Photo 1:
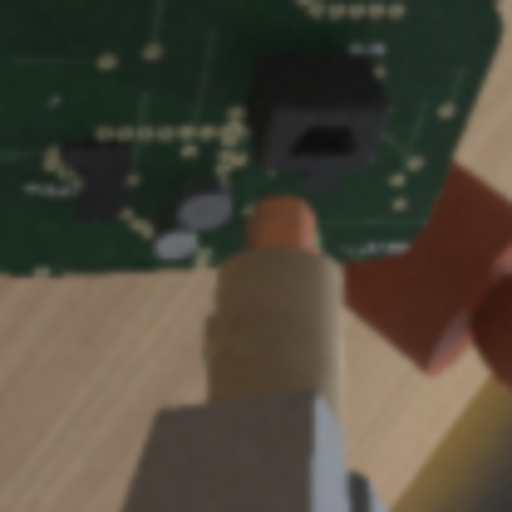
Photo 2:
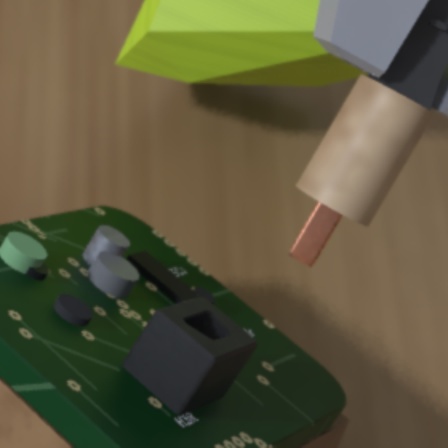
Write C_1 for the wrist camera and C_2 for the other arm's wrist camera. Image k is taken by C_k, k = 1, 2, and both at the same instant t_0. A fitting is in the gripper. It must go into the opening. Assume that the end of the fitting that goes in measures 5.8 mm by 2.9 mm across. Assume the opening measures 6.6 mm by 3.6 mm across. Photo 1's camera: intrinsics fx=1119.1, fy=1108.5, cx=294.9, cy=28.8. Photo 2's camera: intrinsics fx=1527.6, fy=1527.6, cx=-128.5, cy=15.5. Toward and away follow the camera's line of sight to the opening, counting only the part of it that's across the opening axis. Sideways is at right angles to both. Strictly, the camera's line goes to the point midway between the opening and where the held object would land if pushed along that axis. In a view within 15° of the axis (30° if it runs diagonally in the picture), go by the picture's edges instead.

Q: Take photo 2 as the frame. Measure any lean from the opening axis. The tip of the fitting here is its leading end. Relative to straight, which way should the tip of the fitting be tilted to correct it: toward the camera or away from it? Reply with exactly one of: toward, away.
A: away
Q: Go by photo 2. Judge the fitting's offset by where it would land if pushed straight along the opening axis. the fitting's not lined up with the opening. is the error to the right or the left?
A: to the right
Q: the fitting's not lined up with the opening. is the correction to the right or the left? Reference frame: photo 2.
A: to the left
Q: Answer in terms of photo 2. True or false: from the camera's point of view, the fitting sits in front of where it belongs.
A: False
